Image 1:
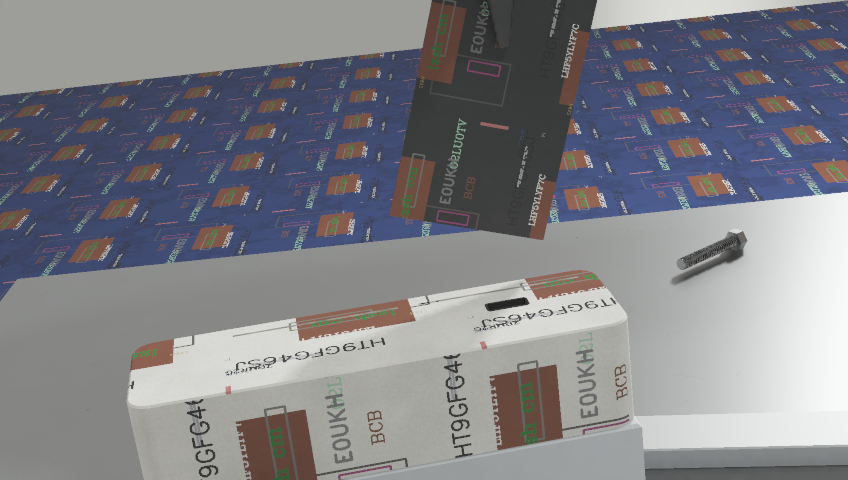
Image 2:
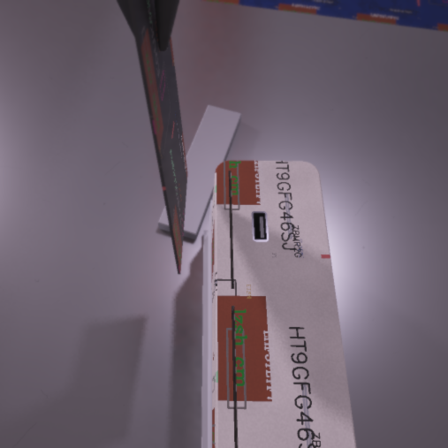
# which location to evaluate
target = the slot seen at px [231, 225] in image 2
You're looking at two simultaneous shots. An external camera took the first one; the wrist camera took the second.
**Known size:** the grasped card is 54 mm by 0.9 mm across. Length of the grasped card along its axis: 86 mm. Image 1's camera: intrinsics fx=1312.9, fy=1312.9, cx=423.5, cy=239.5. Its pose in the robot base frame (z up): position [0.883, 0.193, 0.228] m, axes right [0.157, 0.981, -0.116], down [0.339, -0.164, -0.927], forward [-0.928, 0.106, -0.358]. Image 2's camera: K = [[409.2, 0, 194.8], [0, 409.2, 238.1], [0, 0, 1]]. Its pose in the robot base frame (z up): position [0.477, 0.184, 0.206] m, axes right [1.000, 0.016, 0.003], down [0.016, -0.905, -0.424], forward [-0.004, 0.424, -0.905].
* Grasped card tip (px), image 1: [467, 228]
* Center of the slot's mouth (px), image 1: [499, 290]
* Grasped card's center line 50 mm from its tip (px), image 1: [497, 82]
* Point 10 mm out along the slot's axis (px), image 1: [496, 262]
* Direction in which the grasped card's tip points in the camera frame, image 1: [-0.20, 0.96, 0.22]
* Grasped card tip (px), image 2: [183, 218]
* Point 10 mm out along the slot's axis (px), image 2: [233, 214]
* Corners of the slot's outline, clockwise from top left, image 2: [228, 172], [231, 172], [234, 286], [231, 285]
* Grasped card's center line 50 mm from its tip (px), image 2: [164, 89]
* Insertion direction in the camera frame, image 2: [0.00, 0.42, 0.91]
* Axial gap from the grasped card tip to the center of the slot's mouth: 16 mm
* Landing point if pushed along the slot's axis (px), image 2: [184, 236]
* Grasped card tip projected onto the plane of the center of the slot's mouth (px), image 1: [472, 272]
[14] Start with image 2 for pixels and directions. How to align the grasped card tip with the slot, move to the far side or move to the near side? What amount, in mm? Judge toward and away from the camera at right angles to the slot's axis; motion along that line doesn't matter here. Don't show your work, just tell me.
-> Far side, 7 mm
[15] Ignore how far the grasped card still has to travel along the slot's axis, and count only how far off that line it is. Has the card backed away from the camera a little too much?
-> No
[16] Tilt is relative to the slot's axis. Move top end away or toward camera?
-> toward
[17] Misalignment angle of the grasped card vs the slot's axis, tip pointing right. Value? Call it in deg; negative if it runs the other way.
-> 6
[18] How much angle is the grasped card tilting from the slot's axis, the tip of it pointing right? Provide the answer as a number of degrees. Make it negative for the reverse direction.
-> 6
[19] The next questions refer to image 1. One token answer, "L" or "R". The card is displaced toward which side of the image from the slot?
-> L
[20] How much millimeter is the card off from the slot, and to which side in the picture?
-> 8 mm to the left
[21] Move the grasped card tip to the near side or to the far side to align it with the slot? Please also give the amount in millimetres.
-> Near side, 18 mm
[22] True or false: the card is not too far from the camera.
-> False
